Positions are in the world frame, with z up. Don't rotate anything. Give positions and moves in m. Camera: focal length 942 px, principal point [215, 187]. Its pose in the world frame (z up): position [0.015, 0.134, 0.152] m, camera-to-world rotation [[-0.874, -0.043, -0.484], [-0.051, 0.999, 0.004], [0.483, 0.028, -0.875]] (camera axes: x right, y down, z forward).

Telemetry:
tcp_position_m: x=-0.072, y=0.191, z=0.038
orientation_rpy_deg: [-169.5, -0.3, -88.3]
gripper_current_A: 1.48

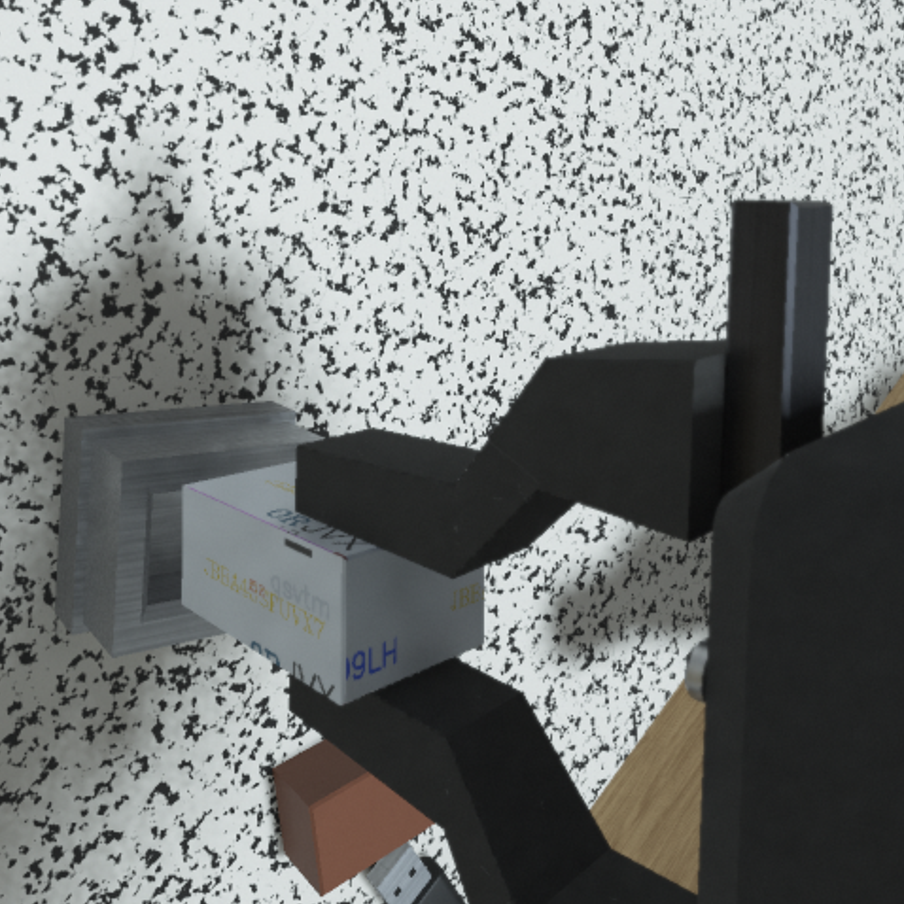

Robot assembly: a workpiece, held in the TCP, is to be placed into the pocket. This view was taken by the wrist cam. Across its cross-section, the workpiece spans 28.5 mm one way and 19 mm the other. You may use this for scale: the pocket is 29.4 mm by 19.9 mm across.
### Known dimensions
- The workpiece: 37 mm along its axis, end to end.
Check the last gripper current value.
1.48 A
